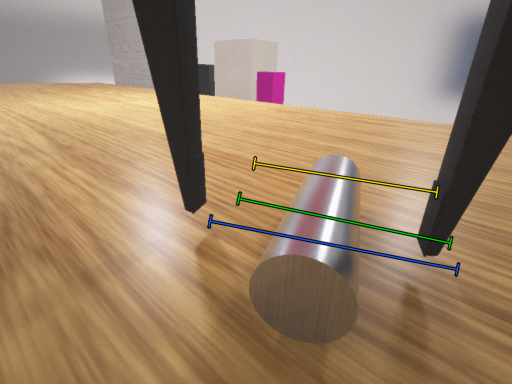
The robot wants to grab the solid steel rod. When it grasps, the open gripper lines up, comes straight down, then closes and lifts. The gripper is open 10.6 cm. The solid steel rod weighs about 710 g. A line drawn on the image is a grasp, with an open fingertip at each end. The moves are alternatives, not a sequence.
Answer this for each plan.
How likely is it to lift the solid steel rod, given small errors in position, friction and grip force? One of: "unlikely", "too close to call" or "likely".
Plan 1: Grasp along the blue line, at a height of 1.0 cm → likely
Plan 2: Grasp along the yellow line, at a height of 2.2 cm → unlikely
